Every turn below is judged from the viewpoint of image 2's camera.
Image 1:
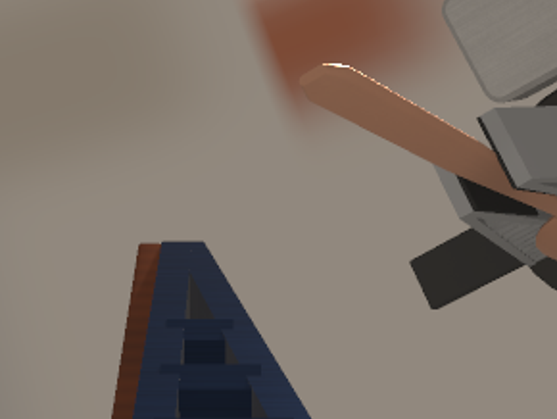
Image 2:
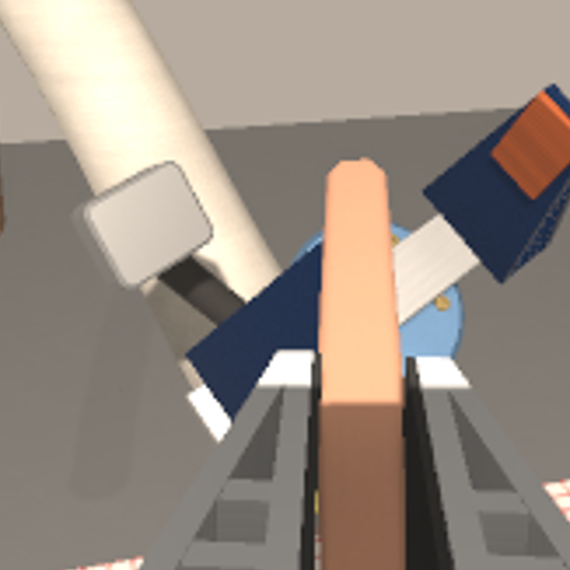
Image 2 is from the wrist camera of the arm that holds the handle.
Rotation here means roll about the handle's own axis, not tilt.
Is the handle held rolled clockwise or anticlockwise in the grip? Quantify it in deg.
Anticlockwise, 4.1°
